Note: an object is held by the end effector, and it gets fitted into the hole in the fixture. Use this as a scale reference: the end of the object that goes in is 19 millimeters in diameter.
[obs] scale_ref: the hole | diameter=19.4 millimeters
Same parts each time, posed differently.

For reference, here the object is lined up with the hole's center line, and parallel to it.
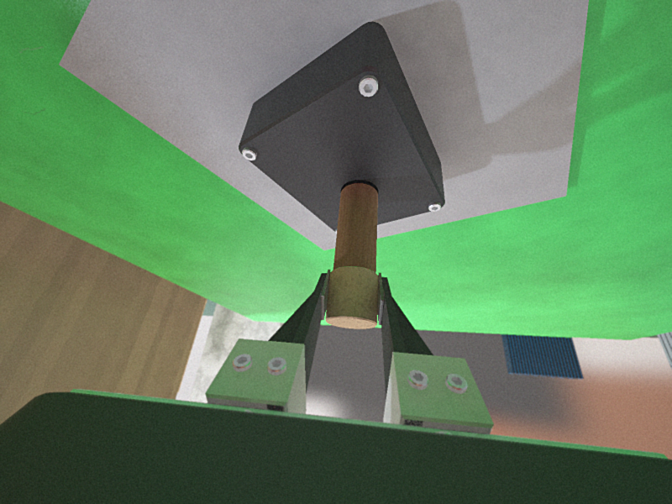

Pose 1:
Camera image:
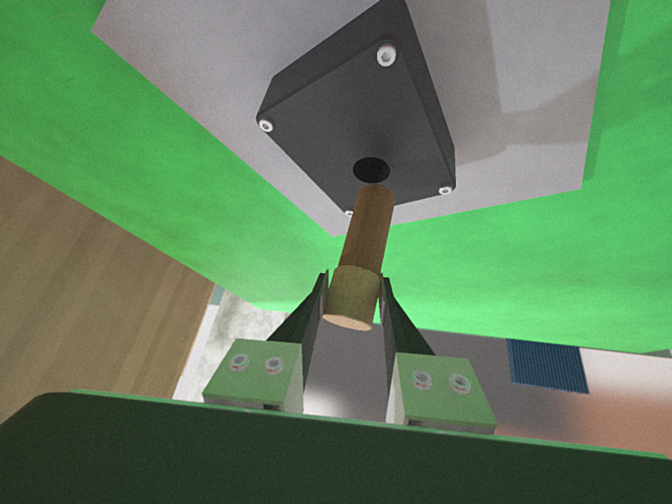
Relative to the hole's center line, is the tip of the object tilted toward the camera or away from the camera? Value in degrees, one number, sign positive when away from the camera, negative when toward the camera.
0
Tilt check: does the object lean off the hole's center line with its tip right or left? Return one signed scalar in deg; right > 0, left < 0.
6
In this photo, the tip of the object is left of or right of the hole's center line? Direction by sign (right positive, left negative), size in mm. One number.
4.5
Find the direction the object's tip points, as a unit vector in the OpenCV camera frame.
[0.25, -0.88, 0.41]
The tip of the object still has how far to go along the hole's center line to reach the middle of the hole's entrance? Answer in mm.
12.2 mm

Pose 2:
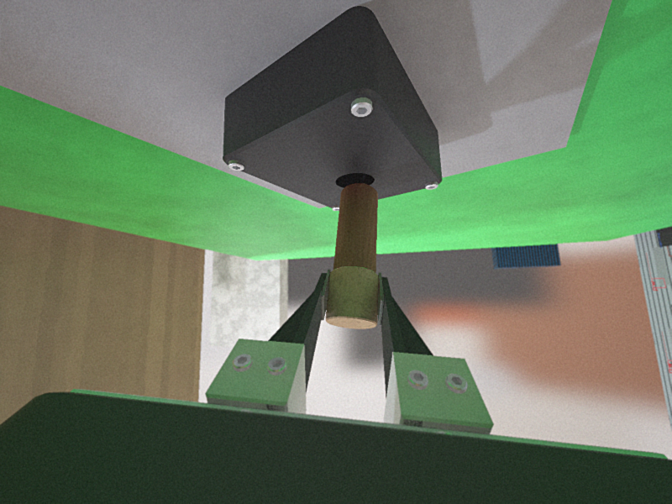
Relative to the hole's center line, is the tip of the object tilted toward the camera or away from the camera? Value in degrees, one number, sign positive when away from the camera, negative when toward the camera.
18
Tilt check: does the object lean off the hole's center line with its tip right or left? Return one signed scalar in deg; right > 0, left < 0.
5
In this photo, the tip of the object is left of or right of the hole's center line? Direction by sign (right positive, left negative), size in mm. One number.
2.1
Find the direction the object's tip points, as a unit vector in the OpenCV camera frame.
[0.09, -0.90, 0.44]
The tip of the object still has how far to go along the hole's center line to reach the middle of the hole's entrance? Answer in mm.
4.0 mm

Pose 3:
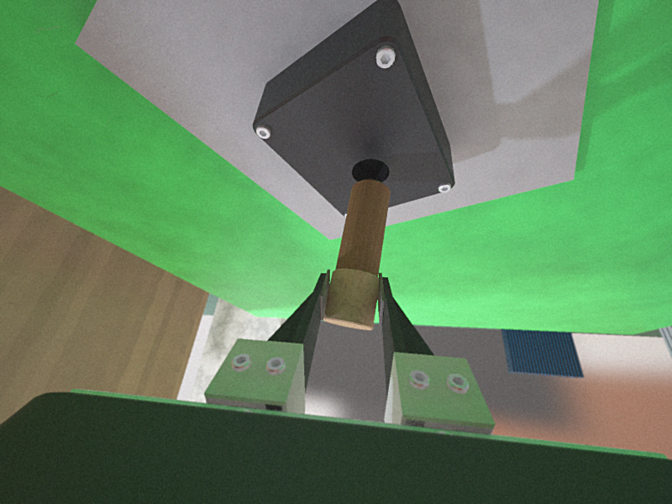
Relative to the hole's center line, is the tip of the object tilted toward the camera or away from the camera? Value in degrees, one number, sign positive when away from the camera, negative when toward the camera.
-6
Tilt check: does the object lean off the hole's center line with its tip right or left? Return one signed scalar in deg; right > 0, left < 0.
6
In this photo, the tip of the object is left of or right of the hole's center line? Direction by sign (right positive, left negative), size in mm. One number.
0.8
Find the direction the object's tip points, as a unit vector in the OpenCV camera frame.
[0.19, -0.92, 0.33]
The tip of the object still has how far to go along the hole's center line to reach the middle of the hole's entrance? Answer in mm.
11.6 mm

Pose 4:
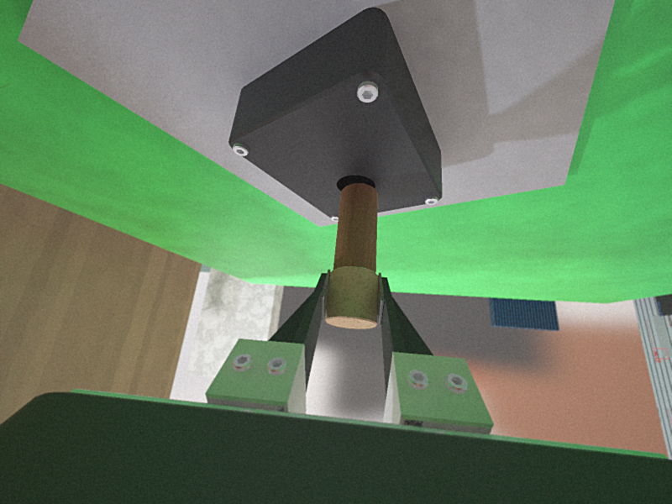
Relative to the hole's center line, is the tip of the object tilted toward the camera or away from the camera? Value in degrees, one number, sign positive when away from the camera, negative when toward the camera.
9
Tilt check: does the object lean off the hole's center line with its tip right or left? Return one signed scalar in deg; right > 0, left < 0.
0
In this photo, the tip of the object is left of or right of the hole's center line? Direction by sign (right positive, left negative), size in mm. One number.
2.1
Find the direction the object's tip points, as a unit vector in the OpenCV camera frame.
[0.09, -0.90, 0.44]
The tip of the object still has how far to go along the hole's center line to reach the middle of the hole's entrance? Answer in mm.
1.3 mm

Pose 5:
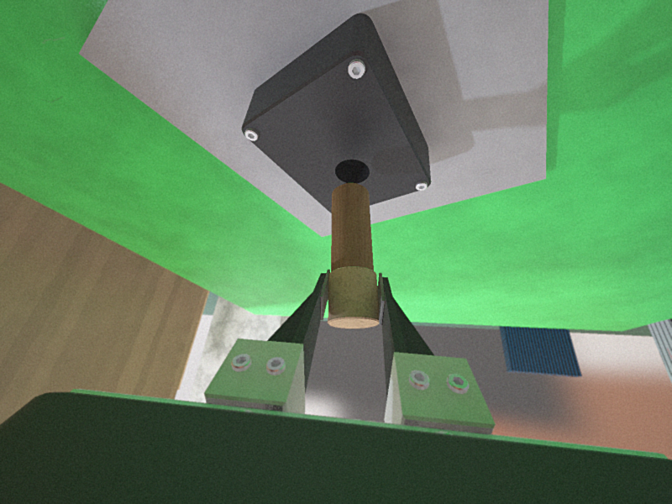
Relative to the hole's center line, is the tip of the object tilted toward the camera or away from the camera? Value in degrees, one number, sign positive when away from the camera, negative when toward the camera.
0
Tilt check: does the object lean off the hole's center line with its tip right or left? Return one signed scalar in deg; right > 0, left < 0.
-5
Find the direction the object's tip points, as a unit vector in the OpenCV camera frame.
[0.00, -0.90, 0.44]
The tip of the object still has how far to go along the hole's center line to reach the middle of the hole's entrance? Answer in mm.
18.0 mm
